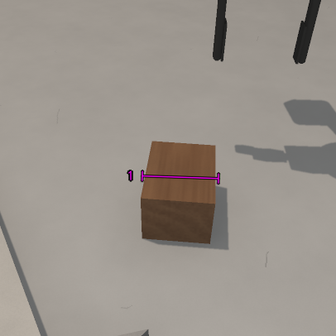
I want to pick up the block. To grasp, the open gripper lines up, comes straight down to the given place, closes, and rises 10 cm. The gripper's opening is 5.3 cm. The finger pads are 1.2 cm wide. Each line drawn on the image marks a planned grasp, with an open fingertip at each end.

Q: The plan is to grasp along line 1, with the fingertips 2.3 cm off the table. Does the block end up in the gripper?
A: Yes.
